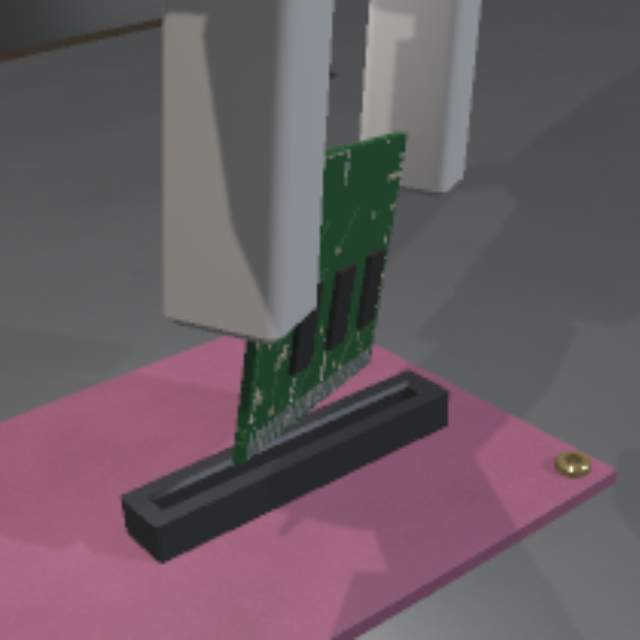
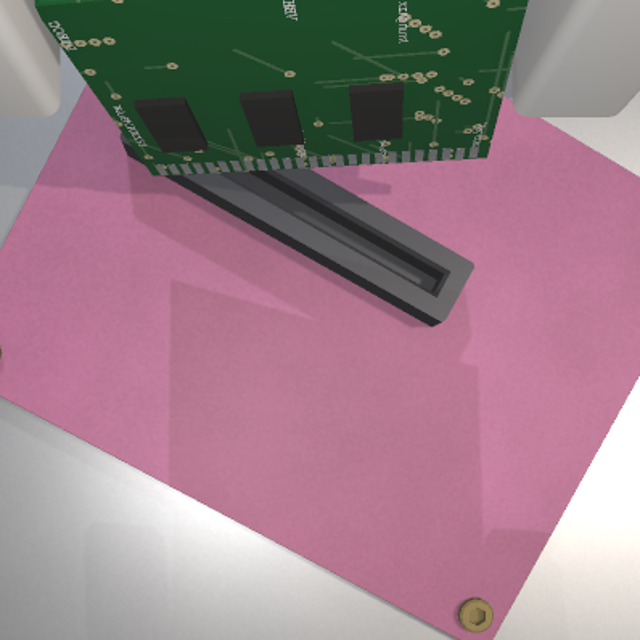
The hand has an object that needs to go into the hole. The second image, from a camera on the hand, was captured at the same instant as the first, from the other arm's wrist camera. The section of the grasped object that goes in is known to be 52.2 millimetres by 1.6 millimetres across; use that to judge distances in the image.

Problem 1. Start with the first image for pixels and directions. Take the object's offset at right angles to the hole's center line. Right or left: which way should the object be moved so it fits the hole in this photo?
left

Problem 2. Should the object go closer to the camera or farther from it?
Farther

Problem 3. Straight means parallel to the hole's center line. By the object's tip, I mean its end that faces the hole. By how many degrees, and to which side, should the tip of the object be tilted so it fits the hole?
10° to the right

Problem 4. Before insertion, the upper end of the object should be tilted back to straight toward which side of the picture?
Left

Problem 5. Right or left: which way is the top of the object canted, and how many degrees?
Right, 10 degrees

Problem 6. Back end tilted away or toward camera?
away

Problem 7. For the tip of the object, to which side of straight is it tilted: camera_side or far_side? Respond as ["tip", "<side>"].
["tip", "camera_side"]

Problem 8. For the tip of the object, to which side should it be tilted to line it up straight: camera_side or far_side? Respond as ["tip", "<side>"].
["tip", "far_side"]

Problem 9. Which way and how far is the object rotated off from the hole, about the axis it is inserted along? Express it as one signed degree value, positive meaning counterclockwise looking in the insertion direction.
+28°
